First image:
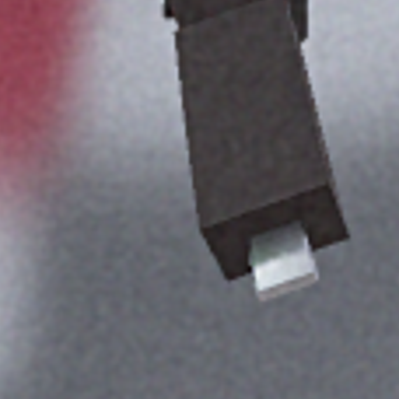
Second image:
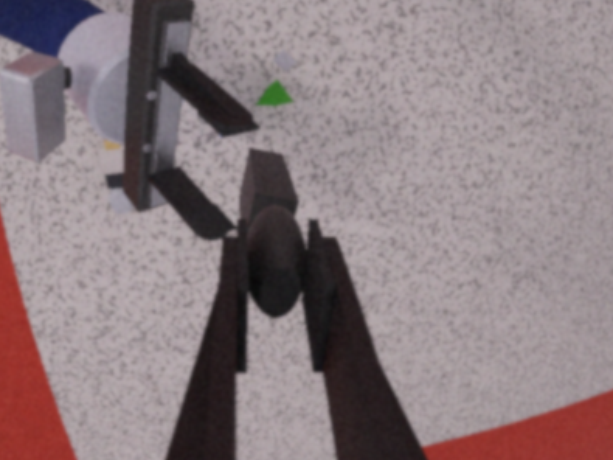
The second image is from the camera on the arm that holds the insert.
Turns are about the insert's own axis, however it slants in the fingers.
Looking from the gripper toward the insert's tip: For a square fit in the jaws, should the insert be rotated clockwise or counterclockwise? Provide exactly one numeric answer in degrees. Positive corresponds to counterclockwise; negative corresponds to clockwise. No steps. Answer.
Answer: 11
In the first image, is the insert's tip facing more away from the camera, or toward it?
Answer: Toward
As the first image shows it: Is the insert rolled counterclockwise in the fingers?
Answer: Yes
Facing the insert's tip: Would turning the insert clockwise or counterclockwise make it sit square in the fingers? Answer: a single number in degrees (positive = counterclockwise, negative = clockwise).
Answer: -11
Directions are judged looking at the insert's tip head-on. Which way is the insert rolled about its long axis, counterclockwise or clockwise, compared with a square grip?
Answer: Counterclockwise
